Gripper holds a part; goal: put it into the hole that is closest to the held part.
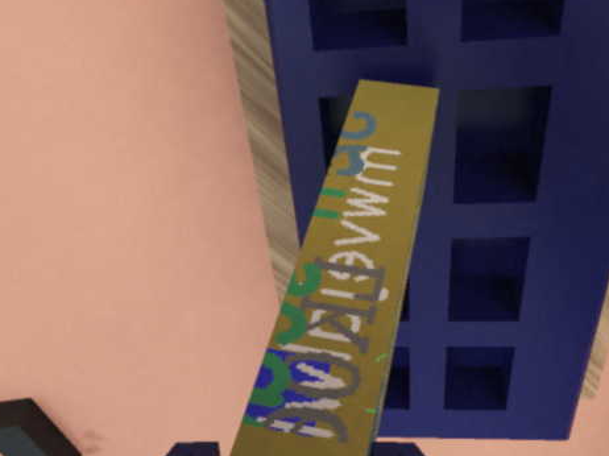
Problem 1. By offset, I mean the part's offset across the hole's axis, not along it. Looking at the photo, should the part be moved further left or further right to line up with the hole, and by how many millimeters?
Further left, 4 mm

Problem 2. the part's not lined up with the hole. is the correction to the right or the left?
to the left

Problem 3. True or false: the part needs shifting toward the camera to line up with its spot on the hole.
False

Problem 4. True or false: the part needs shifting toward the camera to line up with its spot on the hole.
False

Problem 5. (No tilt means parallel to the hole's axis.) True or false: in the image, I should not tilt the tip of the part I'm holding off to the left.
False

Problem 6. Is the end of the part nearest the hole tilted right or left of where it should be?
right

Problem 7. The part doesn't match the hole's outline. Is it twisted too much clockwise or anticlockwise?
clockwise

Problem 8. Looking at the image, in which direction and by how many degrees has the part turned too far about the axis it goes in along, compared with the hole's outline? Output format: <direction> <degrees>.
clockwise 6.6

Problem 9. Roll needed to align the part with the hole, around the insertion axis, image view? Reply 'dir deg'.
ccw 6.6
